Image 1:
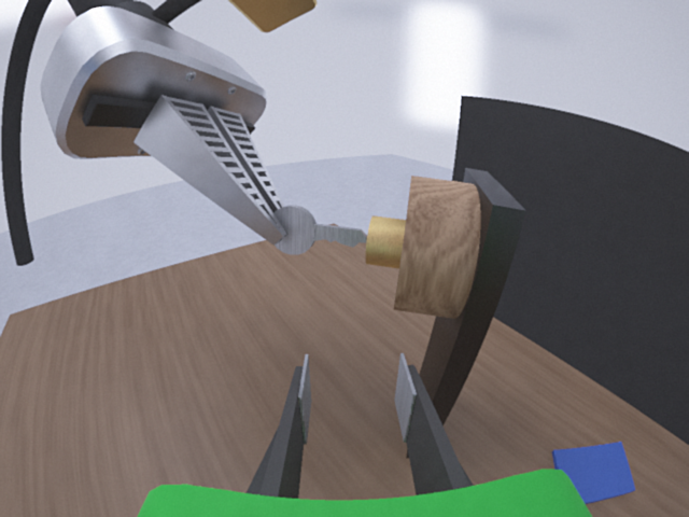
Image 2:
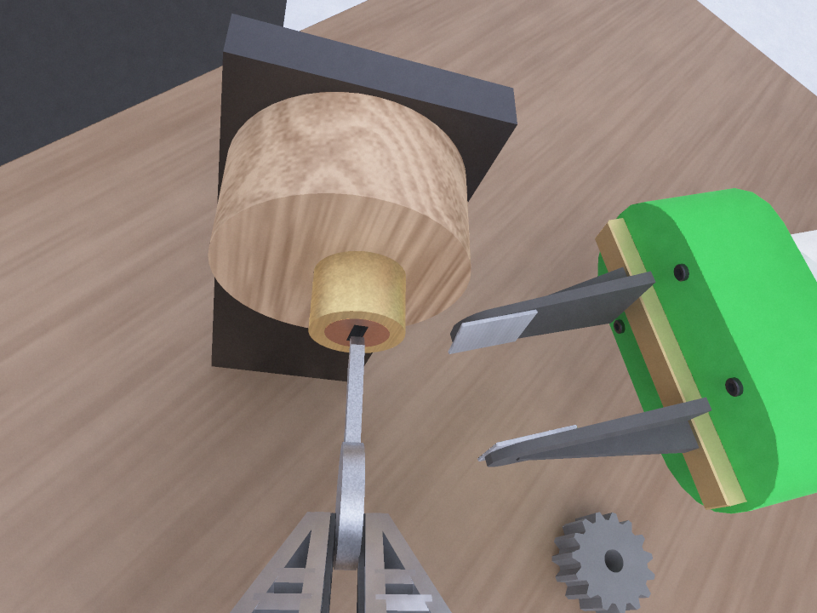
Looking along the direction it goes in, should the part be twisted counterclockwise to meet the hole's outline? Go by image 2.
No.
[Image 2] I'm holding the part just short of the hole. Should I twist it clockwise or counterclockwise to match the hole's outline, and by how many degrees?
Clockwise, 8 degrees.
